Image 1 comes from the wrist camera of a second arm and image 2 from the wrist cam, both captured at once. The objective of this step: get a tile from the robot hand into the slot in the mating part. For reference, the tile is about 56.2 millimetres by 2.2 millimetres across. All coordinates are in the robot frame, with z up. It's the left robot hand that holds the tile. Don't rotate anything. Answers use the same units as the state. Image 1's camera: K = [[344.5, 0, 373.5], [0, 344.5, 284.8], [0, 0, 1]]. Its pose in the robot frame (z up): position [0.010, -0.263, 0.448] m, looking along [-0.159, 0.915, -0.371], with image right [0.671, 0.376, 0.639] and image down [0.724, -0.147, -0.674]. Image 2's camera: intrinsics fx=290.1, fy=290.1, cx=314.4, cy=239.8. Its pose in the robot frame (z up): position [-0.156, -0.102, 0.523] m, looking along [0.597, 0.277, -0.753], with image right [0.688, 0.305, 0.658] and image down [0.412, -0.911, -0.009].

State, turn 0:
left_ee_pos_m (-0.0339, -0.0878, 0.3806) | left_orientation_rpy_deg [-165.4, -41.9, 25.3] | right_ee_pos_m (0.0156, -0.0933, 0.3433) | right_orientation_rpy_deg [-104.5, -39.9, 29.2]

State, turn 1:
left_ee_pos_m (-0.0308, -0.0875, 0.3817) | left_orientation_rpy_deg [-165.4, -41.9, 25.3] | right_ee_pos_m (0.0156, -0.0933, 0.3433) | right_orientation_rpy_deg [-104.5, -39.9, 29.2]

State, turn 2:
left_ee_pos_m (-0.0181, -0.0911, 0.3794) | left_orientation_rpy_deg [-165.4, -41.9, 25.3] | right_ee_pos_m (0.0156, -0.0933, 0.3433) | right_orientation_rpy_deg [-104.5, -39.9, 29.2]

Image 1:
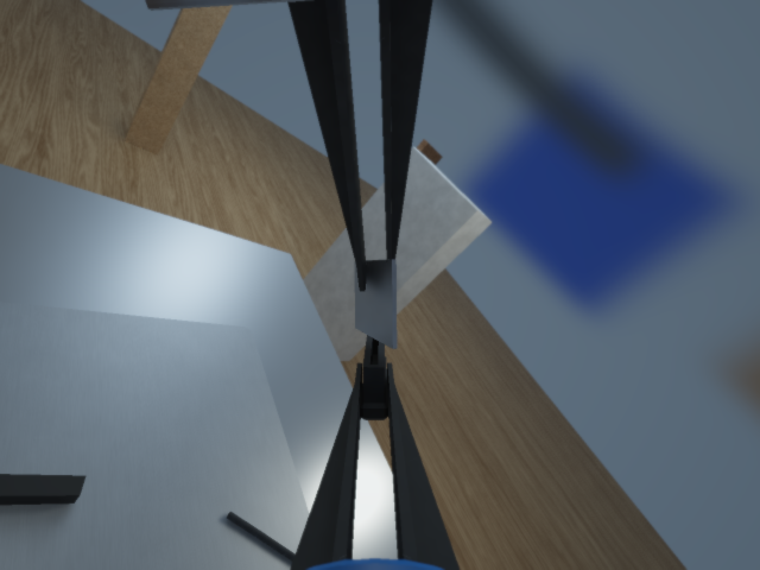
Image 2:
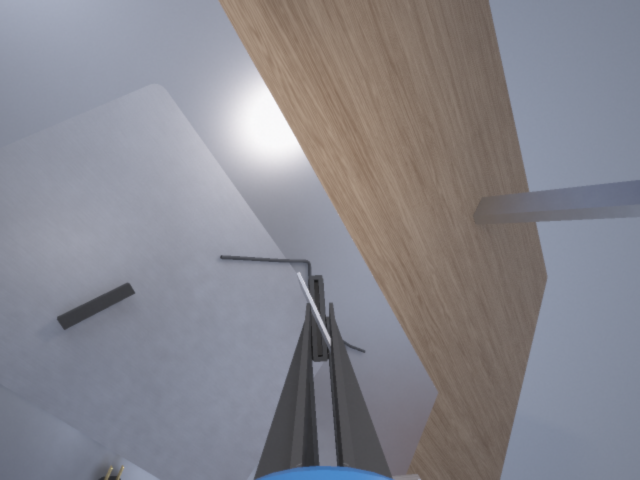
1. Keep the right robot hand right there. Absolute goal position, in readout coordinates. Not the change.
(0.0156, -0.0933, 0.3433)
